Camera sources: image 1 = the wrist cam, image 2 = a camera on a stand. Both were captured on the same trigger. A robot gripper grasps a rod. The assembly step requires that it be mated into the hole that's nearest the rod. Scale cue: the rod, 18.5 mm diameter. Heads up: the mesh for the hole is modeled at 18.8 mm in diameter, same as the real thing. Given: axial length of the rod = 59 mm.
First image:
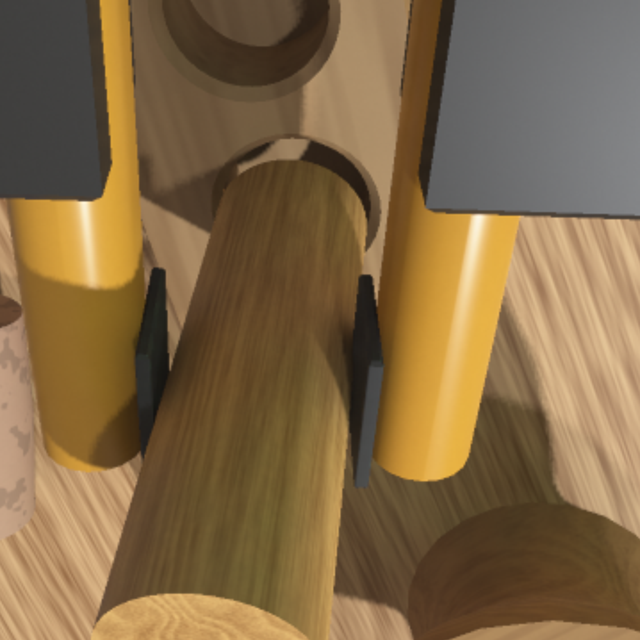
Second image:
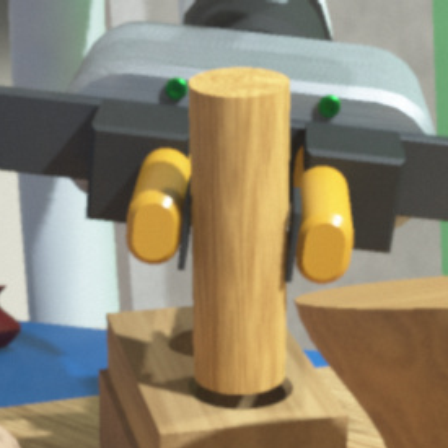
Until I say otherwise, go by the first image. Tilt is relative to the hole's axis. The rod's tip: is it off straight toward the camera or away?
Toward, by 2.7°.
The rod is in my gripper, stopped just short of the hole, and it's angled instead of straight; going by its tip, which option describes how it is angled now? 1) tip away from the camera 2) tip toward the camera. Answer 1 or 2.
2
